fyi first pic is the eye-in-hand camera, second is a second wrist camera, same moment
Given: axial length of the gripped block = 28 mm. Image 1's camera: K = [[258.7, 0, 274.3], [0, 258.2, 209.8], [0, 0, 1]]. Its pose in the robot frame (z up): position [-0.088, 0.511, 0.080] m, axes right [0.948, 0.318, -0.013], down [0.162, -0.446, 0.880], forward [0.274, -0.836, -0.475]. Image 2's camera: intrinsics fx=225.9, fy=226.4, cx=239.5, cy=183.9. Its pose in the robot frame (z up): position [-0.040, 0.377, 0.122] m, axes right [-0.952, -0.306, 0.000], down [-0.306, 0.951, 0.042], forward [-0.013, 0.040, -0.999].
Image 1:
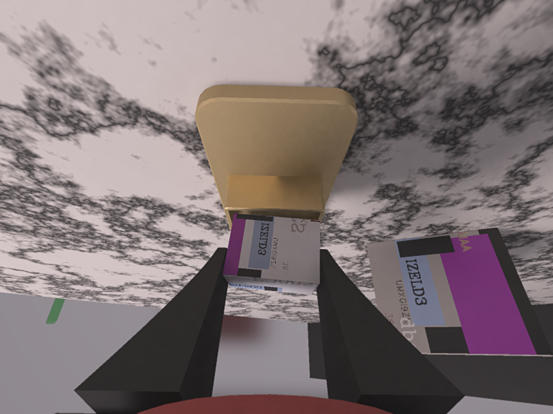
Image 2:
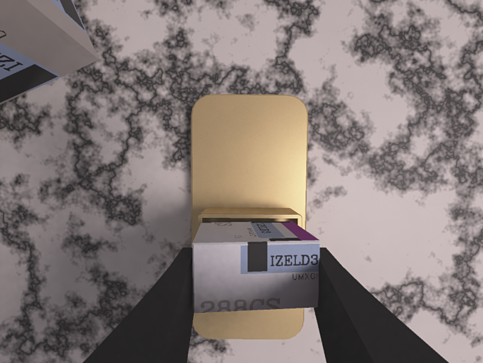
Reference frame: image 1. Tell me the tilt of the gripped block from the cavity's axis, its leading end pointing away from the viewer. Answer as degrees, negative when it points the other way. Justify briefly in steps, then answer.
Leading end at (276, 226)
20 mm back along its center line: (272, 267)
If it were straight, that would be at (276, 267)
The difference has a component of 0.1 px toward the viewer
At about 0.64 px/mm, that's 0.1 / 0.64 = 0.2 mm
Its rear end leans asin(0.2 / 20) = 1° that way, so its leading end points away from the viewer
Final answer: 1

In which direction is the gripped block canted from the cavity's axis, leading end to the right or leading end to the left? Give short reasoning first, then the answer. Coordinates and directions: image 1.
Leading end at (276, 226)
20 mm back along its center line: (272, 267)
If it were straight, that would be at (276, 267)
The difference has a component of 3.5 px to the left
At about 2.27 px/mm, that's 3.5 / 2.27 = 1.5 mm
Its rear end leans asin(1.5 / 20) = 4° that way, so its leading end points to the right
Final answer: Right

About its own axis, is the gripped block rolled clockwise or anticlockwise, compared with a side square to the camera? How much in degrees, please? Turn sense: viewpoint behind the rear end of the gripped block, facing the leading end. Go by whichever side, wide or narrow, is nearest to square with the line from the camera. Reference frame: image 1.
Anticlockwise, 1°

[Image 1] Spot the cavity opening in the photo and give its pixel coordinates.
(274, 222)

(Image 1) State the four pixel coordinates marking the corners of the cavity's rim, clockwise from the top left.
(228, 210), (320, 212), (312, 233), (234, 231)

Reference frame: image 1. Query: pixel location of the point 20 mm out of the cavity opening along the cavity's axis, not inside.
(273, 263)

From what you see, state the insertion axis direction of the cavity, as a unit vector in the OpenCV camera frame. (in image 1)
[0.01, -0.88, 0.47]

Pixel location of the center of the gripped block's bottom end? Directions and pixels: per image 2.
(247, 246)

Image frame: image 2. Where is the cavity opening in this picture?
(249, 245)

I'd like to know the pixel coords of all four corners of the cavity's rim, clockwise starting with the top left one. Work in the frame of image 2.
(202, 217), (298, 218), (296, 272), (202, 272)

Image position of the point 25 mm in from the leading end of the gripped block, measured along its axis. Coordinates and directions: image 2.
(255, 272)

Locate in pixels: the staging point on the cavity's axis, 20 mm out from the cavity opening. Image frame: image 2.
(252, 263)

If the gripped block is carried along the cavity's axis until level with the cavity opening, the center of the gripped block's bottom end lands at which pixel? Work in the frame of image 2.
(247, 245)

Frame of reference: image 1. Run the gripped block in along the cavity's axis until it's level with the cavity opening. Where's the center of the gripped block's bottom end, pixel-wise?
(276, 223)

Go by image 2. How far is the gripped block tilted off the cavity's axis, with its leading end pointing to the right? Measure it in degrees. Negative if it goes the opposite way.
-4

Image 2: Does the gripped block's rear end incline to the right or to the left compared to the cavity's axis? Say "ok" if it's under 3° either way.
Right
